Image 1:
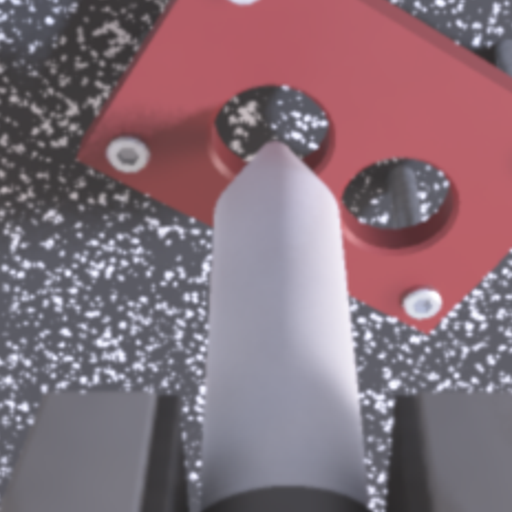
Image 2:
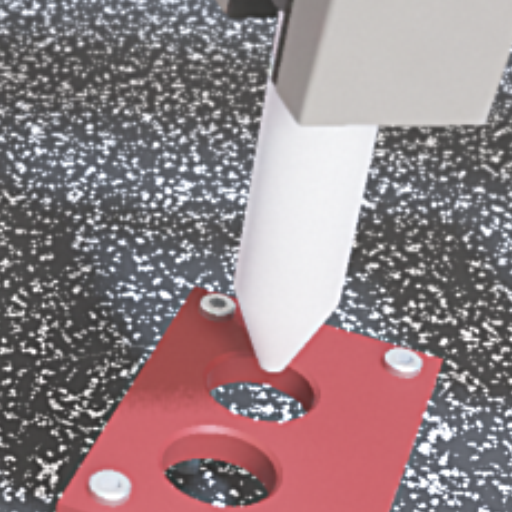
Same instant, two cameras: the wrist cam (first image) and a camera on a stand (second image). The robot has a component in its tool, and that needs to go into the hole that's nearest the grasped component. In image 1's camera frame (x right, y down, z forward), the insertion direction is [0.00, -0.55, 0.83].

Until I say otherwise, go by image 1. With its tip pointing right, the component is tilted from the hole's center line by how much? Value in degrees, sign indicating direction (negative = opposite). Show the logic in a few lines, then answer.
Tip at [274, 153]
50 mm back along its center line: [283, 463]
If it were straight, that would be at [269, 450]
The difference has a component of 14.0 px right
At about 10.72 px/mm, that's 14.0 / 10.72 = 1.3 mm
Its rear end leans asin(1.3 / 50) = 1° that way, so its tip points left
Answer: -1
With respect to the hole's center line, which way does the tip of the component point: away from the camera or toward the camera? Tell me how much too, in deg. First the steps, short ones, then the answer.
Tip at [274, 153]
50 mm back along its center line: [283, 463]
If it were straight, that would be at [269, 450]
The difference has a component of 13.0 px away from the camera
At about 7.15 px/mm, that's 13.0 / 7.15 = 1.8 mm
Its rear end leans asin(1.8 / 50) = 2° that way, so its tip points toward the camera
Answer: 2° toward
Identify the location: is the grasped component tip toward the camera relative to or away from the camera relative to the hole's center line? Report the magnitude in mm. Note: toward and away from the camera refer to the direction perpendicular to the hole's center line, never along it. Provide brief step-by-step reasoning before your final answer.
Image 1: tip at [274, 153], hole at [271, 139]
Image 2: tip at [271, 364], hole at [261, 384]
Let g be the gap along the axis, d the offset away from image 1's camera, and s the offset to the right in image 1
s ≈ 0.6 mm
In image 1 it looks 1.8 mm out along the axis: 0.54 g + 0.84 d = 1.8
In image 2 it looks 3.4 mm out along the axis: 0.81 g - 0.23 d - 0.54 s = 3.4
Solving: g = 4.4 mm, d = -0.7 mm
Answer: 0.7 mm toward
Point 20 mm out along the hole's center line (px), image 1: [268, 228]
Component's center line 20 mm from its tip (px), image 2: [293, 254]
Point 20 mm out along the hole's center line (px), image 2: [285, 275]
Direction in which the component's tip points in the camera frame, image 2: [-0.03, 0.79, 0.61]
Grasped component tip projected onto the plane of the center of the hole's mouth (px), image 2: [266, 387]
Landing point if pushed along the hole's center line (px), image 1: [275, 135]
